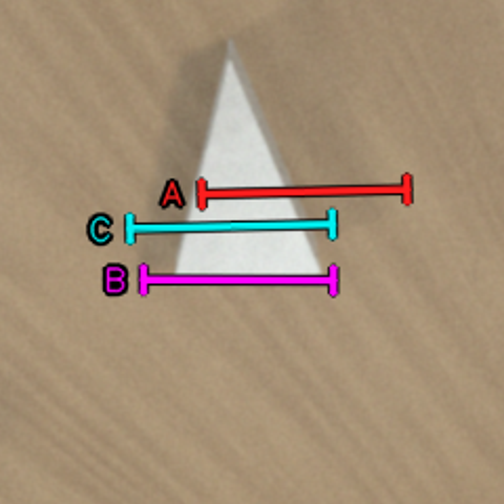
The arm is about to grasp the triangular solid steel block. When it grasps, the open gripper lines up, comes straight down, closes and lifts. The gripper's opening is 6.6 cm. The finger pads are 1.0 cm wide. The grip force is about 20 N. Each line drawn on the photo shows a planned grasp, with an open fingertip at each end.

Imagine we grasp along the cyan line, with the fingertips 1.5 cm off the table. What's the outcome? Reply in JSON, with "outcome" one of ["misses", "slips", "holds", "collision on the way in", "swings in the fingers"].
{"outcome": "holds"}
